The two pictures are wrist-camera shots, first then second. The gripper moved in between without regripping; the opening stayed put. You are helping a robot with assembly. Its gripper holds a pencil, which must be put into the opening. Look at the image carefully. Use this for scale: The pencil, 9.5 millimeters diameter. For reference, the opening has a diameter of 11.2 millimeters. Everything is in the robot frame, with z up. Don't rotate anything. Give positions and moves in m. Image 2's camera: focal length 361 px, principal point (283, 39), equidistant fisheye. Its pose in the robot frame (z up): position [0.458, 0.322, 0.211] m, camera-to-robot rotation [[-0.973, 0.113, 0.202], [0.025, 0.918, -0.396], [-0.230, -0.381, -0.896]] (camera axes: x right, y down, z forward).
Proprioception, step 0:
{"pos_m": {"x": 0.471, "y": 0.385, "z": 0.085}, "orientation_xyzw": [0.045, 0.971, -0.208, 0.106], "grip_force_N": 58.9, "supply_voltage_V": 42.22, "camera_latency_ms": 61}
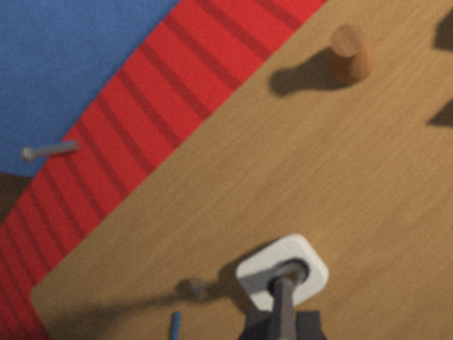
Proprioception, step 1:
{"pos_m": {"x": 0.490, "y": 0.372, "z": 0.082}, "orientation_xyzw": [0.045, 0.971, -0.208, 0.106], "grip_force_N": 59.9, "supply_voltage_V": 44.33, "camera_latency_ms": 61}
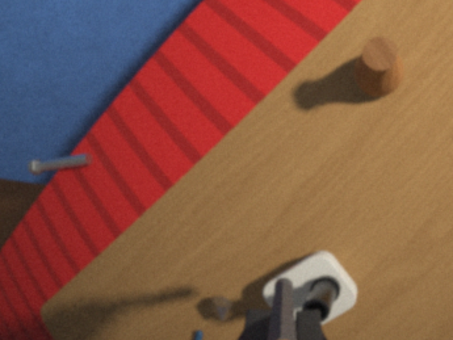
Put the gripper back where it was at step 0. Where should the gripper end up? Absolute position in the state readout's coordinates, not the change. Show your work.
Now at {"x": 0.490, "y": 0.372, "z": 0.082}
Move by {"x": -0.019, "y": 0.013, "z": 0.003}
x: 0.490 - 0.019 = 0.471
y: 0.372 + 0.013 = 0.385
z: 0.082 + 0.003 = 0.085
So: {"x": 0.471, "y": 0.385, "z": 0.085}
